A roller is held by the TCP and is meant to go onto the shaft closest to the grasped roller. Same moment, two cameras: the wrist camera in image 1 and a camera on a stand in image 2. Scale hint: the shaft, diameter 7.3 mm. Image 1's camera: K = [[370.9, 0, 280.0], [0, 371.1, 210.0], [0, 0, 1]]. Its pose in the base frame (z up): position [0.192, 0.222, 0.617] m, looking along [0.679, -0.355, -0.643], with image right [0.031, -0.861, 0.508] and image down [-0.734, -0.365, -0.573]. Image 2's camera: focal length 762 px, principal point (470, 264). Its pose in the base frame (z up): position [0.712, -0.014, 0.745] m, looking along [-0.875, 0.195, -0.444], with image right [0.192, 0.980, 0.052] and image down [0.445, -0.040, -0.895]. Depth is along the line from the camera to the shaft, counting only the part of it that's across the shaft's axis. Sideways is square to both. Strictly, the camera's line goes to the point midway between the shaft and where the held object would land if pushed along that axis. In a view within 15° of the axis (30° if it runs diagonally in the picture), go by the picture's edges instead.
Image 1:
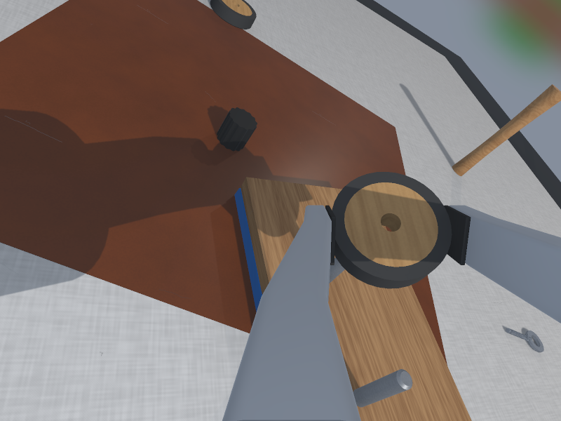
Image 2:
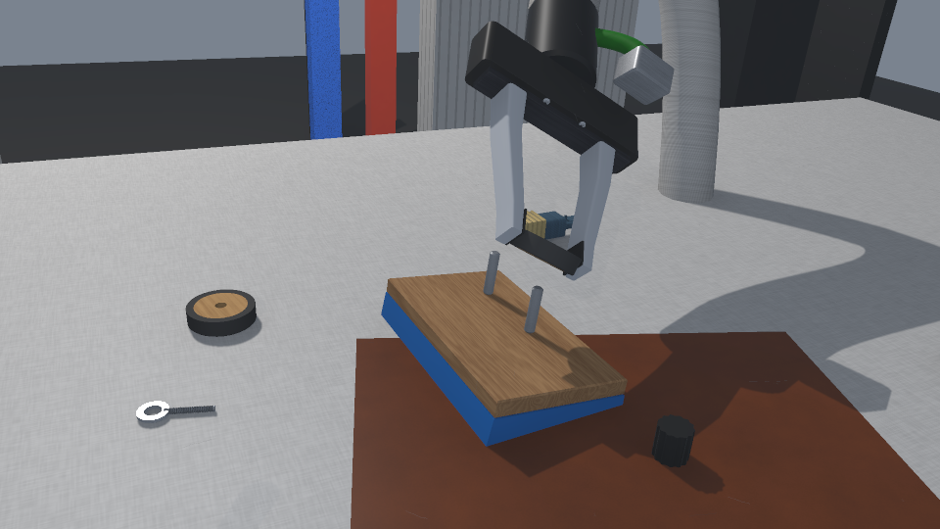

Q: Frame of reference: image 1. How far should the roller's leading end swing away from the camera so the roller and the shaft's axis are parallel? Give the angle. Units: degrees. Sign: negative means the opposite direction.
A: -27
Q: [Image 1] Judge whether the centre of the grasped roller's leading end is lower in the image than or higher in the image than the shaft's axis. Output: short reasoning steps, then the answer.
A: Leading end at (383, 234), shaft at (356, 248)
Gap along the axis ≈ 18.1 mm
Pushed straight on, it lands at (359, 255)
Its miss has a component of 7.3 px down in the image
Scale that way ≈ 2.24 px/mm
Offset = 7.3 / 2.24 = 3.3 mm
Final answer: Lower
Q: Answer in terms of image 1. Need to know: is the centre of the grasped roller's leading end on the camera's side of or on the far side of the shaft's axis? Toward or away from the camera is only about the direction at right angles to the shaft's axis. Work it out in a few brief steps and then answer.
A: Image 1: leading end at (383, 234), shaft at (356, 248)
Image 2: leading end at (540, 259), shaft at (538, 287)
Let g be the gap along the axis, d the offset away from image 1's camera, and s the offset downward in image 1
s ≈ 3.3 mm
In image 1 it looks 12.1 mm out along the axis: 0.75 g + 0.66 d - 0.01 s = 12.1
In image 2 it looks 17.9 mm out along the axis: 0.92 g - 0.38 d + 0.14 s = 17.9
Solving: g = 18.1 mm, d = -2.1 mm
Final answer: Camera's side
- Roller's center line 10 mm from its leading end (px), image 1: (389, 224)
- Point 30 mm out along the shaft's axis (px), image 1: (397, 209)
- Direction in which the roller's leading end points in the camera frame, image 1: [0.00, 0.45, 0.89]
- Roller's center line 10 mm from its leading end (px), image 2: (547, 245)
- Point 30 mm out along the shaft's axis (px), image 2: (547, 244)
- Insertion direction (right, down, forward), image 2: [-0.15, 0.91, 0.39]
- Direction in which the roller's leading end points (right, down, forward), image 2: [-0.46, 0.89, 0.03]
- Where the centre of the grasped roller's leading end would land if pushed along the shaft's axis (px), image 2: (535, 284)
